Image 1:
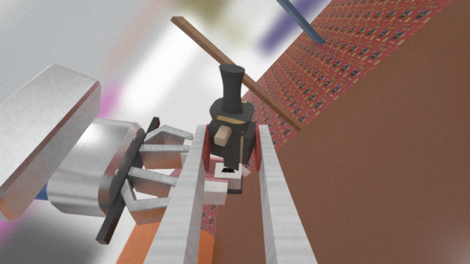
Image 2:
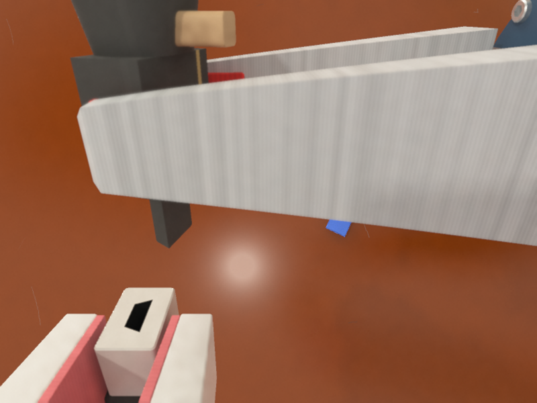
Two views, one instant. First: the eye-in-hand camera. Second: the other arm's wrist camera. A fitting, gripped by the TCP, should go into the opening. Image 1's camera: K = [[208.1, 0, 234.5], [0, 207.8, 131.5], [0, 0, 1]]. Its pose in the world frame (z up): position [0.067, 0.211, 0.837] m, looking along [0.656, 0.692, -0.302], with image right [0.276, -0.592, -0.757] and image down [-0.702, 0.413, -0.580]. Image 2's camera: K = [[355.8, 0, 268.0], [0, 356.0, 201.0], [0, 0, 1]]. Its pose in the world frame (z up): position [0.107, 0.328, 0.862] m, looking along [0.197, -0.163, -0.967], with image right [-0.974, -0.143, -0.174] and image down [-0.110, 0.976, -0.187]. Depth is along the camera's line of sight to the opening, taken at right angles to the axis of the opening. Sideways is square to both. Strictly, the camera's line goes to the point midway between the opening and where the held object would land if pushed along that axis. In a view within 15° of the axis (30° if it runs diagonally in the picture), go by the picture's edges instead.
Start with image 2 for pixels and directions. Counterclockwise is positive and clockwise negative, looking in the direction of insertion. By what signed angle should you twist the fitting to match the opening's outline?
+17°
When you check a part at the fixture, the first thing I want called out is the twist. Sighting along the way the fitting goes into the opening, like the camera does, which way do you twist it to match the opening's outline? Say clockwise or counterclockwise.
counterclockwise
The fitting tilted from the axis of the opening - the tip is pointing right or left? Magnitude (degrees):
0 degrees
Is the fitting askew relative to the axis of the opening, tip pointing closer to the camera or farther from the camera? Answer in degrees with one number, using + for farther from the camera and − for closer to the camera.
0
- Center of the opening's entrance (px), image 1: [228, 170]
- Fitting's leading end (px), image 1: [232, 166]
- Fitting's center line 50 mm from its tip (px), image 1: [232, 114]
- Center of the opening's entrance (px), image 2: [138, 315]
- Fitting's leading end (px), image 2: [173, 235]
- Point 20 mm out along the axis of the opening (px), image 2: [124, 254]
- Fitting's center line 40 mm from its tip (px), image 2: [148, 64]
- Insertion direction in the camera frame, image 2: [0.00, 0.88, 0.47]
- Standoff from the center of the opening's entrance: 22.7 mm
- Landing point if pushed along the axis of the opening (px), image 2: [183, 303]
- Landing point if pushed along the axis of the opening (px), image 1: [232, 182]
